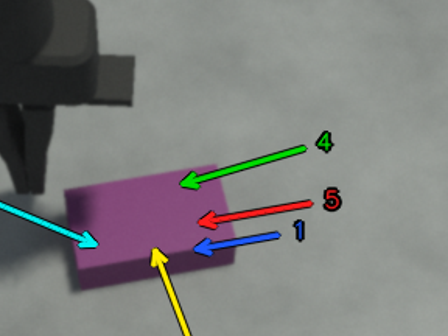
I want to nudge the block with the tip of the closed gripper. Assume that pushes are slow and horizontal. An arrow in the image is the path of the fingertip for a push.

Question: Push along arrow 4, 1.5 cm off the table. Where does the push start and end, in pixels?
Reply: From (303, 148) to (183, 183)

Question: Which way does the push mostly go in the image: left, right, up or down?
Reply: left

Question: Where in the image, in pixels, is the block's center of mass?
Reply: (149, 227)

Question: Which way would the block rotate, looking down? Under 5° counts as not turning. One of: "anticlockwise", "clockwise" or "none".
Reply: anticlockwise
